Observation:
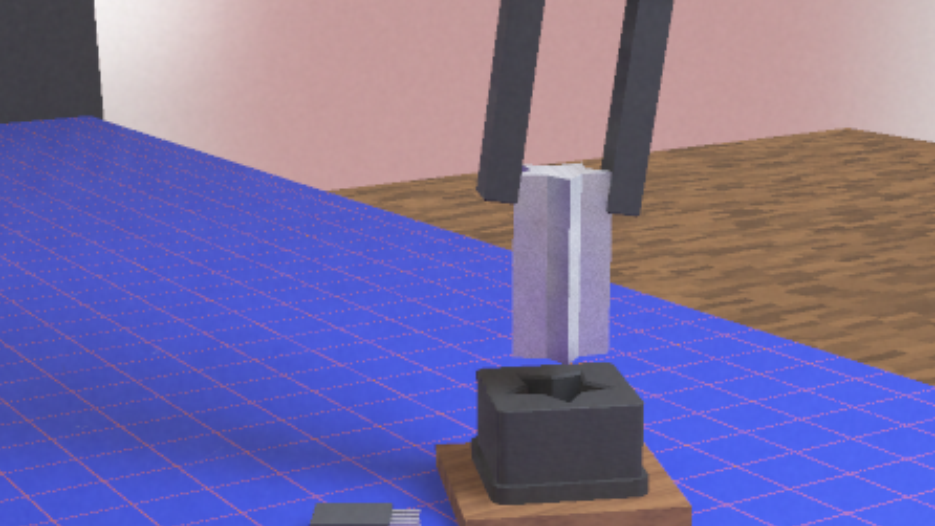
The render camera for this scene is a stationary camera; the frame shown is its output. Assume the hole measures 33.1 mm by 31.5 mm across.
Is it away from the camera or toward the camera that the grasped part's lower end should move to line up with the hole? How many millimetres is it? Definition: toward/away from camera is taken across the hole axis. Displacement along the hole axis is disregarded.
Unclear from this view: probably between 8 mm toward and 2 mm away. A closer look or another angle would help.
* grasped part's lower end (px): (557, 351)
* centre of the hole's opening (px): (557, 385)
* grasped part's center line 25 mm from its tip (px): (558, 274)
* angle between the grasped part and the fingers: 8°
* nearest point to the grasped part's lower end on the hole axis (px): (557, 351)
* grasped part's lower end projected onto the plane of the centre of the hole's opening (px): (557, 385)
